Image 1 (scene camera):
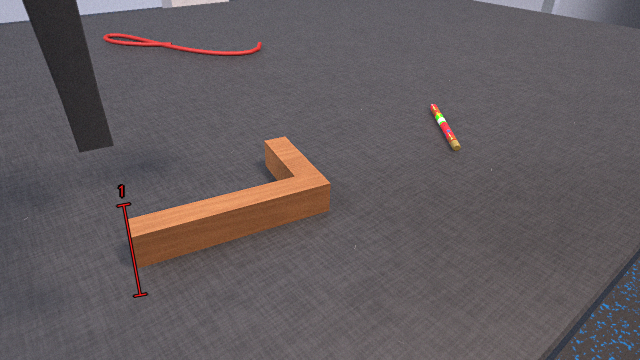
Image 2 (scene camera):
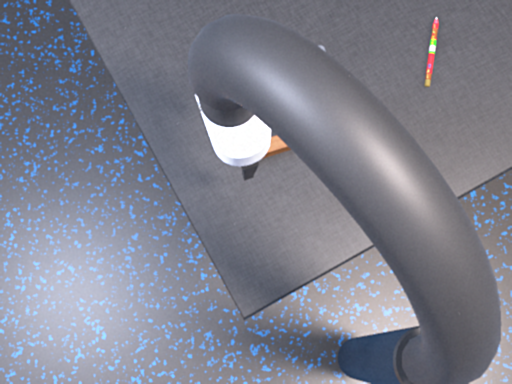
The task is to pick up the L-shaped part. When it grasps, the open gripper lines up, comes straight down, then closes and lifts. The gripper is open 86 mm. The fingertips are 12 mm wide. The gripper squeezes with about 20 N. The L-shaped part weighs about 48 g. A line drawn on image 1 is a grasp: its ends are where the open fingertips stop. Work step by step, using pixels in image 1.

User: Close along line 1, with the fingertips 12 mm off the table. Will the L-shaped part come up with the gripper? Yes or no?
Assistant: Open fingertips: (123, 205) and (140, 295)
Way in: clear.
The fingers overlap it by 12 mm from their tips.
Width at the pads: 17 mm
Once gripped, the pads press on it head-on.
Weight: about 48 g
Center of mass: (255, 198), 81 mm horizontally from the middle of where it's gripped
The pads can hold that.
Answer: Yes
